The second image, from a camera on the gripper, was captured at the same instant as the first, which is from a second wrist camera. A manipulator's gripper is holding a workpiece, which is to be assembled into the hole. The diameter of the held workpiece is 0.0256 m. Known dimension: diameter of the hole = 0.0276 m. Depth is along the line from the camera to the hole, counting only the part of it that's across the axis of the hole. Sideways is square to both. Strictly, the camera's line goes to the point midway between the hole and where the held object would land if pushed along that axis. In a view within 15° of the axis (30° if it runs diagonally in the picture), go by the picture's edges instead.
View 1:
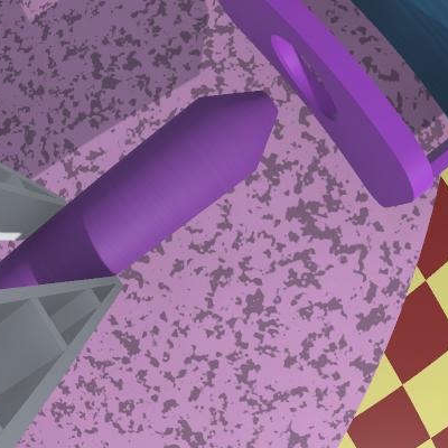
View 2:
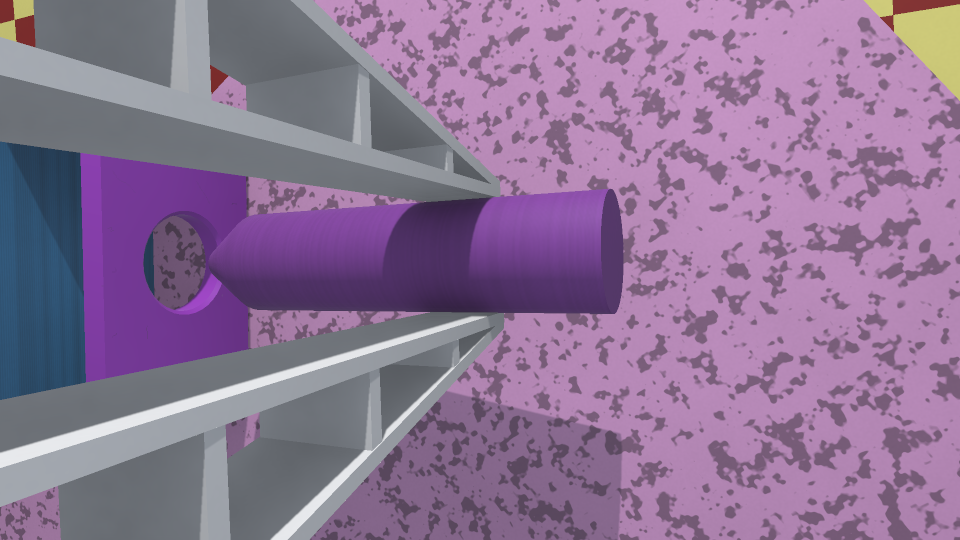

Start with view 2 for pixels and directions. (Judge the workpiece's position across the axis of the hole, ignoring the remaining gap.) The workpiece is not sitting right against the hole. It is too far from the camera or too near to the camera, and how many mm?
Too near to the camera, by 2 mm.
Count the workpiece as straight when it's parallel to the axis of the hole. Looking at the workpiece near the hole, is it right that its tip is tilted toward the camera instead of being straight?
No
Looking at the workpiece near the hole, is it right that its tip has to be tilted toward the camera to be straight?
Yes
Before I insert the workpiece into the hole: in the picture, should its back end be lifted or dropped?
Dropped
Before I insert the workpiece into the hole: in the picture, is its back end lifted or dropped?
Lifted
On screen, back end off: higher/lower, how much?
Higher, 2°
